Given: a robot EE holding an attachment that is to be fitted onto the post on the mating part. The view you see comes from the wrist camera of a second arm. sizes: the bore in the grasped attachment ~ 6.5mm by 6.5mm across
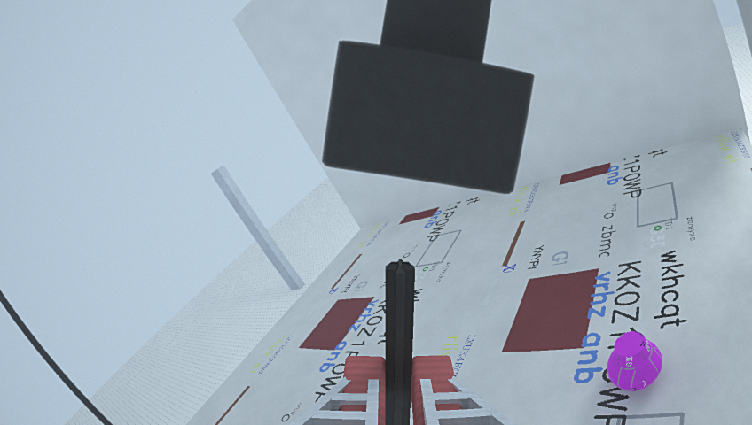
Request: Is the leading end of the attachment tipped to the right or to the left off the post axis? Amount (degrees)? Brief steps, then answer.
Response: Leading end at (413, 166)
10 mm back along its center line: (429, 70)
If it were straight, that would be at (414, 69)
The difference has a component of 14.8 px to the right
At about 9.97 px/mm, that's 14.8 / 9.97 = 1.5 mm
Its tail end leans asin(1.5 / 10) = 9° that way, so its leading end points to the left
Final answer: 9 deg left
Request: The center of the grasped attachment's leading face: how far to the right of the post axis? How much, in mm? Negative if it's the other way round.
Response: 1.7
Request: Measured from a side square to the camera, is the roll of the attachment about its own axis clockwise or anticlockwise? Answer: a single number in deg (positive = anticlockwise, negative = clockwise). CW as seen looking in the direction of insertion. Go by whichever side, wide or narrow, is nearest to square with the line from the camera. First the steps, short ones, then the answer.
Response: Across its leading end, its midline runs from (331, 154) to (492, 179)
Square to the camera, that would run from (332, 154) to (494, 180)
So it's rolled about 5° anticlockwise
Final answer: 5
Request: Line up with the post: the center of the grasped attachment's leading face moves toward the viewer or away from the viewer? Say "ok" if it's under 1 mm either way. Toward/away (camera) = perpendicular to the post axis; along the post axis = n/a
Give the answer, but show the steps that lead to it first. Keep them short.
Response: Leading end at (413, 166), post at (400, 262)
Gap along the axis ≈ 25.0 mm
Pushed straight on, it lands at (408, 370)
Its miss has a component of 103.0 px toward the viewer
Scale that way ≈ 2.77 px/mm
Offset = 103.0 / 2.77 = 37.2 mm
Final answer: away
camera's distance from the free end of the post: 8.6 cm
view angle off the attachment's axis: 83 deg
